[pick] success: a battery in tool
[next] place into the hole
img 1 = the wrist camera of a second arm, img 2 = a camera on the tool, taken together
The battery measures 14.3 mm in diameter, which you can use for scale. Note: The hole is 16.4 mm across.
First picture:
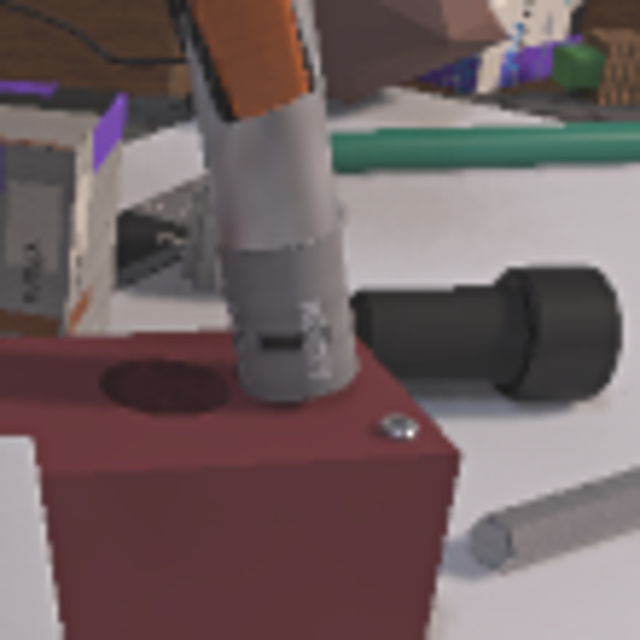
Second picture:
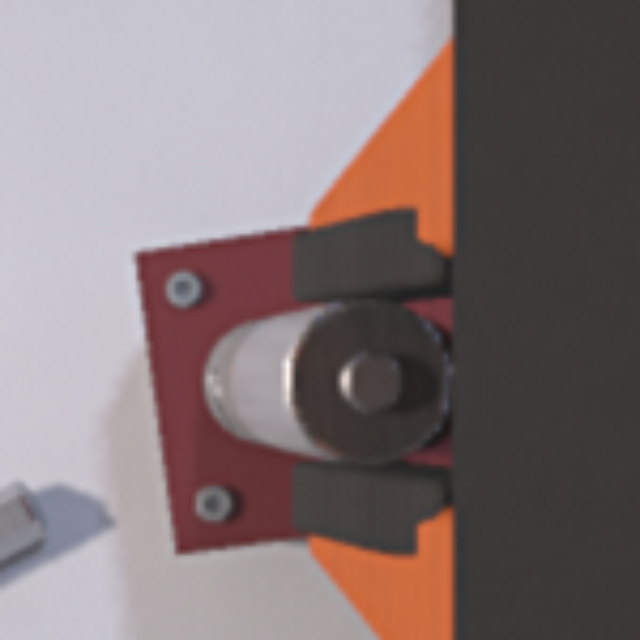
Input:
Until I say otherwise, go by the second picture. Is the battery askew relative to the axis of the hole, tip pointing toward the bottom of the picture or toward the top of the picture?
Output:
up

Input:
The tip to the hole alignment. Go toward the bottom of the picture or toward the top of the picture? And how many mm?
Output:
0.3 mm down

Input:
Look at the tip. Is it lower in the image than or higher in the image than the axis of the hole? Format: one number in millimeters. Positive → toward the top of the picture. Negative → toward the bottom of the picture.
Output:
0.3

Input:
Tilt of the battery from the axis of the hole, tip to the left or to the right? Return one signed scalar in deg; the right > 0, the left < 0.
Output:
-14

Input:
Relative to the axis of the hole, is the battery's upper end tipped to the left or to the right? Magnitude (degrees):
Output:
14 deg right

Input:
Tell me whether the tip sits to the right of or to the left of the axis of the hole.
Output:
left

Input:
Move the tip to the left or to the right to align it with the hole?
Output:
right
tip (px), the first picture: (298, 377)
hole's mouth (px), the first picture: (164, 386)
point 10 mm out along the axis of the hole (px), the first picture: (171, 313)
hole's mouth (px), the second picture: (404, 383)
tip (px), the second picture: (264, 381)
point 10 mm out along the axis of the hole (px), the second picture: (407, 380)
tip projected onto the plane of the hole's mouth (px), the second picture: (265, 382)
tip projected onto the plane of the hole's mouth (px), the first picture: (296, 389)
